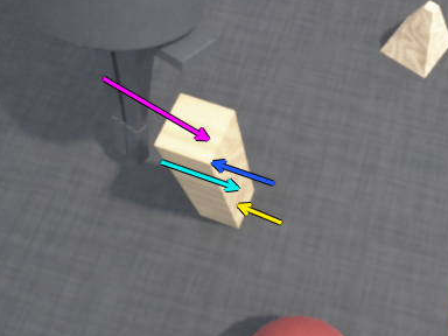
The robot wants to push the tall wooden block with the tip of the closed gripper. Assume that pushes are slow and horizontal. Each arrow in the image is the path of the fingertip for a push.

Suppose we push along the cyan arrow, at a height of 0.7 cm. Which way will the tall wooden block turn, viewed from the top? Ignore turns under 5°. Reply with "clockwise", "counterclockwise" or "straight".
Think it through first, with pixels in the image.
The push goes from [162, 162] to [236, 188].
In the image, it goes mostly right.
The center of mass is at [214, 172]. Projected to the push's height, it's at [226, 199].
The push's line passes above the center of mass.
Pushing right, above the center of mass, turns it clockwise.
Answer: clockwise
